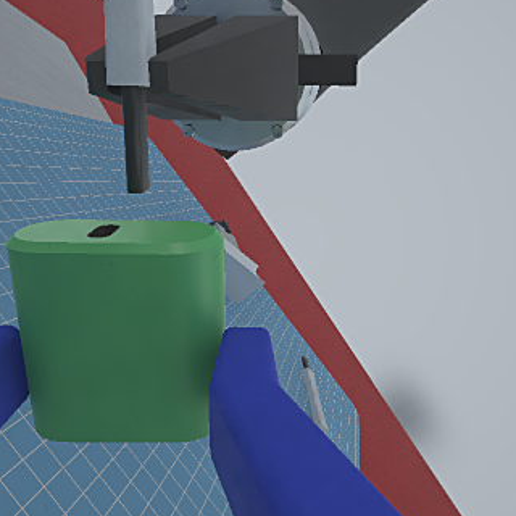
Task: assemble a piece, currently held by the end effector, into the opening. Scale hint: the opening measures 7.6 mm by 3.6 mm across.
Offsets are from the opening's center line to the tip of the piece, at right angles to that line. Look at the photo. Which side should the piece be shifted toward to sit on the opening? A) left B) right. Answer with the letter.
A
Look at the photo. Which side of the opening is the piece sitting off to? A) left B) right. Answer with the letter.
B
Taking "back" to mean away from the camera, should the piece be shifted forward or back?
forward
